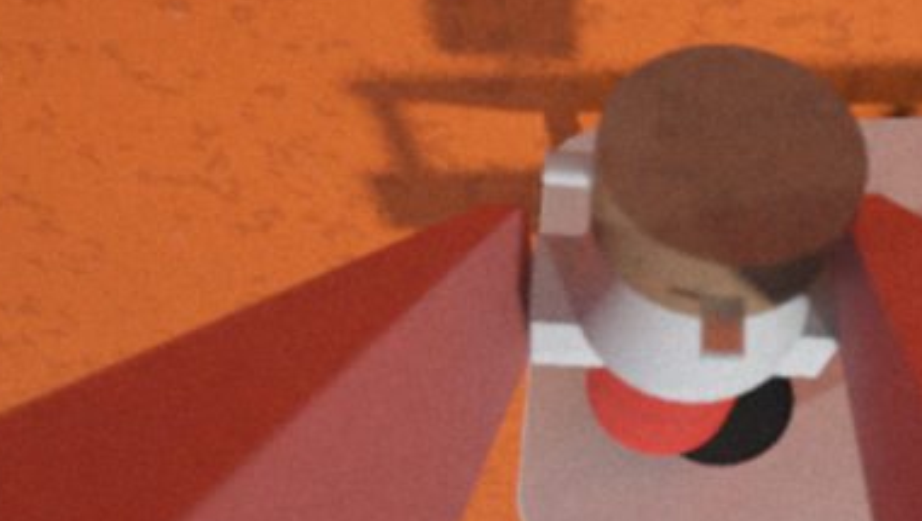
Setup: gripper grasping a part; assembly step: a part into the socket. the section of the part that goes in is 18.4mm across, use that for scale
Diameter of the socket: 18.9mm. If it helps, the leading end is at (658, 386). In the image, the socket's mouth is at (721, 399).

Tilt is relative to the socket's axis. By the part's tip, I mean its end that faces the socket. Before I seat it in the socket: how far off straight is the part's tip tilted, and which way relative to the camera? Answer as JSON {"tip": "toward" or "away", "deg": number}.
{"tip": "away", "deg": 11}
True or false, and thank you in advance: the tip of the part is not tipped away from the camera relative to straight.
False
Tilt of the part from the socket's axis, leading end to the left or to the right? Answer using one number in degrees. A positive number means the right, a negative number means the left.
-9
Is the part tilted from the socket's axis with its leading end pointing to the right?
No
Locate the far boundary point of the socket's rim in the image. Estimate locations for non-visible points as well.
(712, 336)
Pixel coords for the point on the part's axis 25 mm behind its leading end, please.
(682, 312)
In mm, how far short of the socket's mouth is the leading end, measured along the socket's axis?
5 mm
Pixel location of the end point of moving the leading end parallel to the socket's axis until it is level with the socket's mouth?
(662, 403)
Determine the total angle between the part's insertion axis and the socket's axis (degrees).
14
